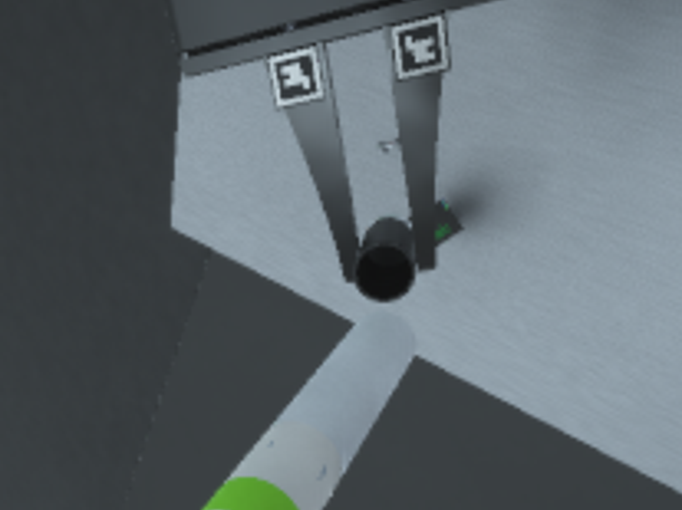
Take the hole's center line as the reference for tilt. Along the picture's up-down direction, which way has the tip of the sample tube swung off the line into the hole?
Upward
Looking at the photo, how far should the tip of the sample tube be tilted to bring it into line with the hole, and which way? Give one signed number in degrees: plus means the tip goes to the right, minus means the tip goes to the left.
-13°
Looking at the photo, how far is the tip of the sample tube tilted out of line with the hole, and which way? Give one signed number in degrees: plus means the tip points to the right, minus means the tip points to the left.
13°
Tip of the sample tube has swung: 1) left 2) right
2
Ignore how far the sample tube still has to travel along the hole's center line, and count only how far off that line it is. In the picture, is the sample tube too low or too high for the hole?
It's too low in the picture.
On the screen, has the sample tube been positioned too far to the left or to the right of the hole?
It has been positioned too far to the right.
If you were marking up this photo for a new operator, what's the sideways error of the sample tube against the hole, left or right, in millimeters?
Right, 2 mm
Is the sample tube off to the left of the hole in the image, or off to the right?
It's off to the right.
